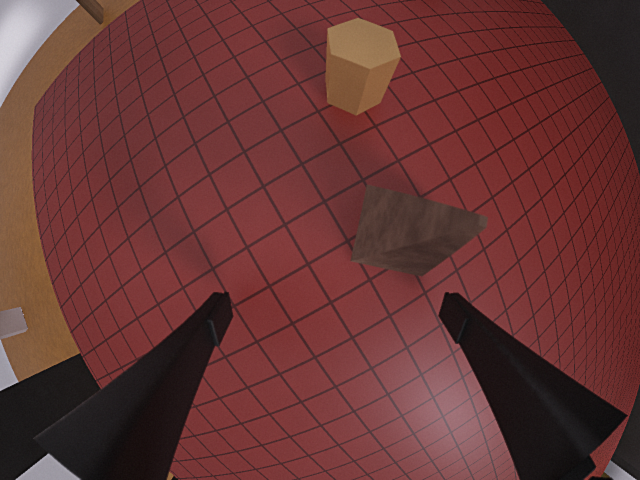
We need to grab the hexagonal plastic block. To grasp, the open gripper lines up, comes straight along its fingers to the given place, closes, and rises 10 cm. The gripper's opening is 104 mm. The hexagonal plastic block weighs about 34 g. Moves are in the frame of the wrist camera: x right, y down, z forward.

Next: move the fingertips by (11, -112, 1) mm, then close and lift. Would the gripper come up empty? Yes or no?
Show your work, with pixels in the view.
Open fingertips: (260, 88) and (446, 100)
Their height above the table: 16 mm
Way in: clear.
The fingers overlap it by 29 mm from their tips.
Width at the pads: 31 mm
Once gripped, the pads press on it head-on.
Weight: about 34 g
Center of mass: (357, 68)
The pads can hold that.
Answer: No

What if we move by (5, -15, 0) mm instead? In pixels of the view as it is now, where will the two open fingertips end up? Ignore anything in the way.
(239, 274) and (451, 274)

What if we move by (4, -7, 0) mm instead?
(238, 290) and (448, 289)

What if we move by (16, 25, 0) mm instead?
(266, 353) and (461, 344)
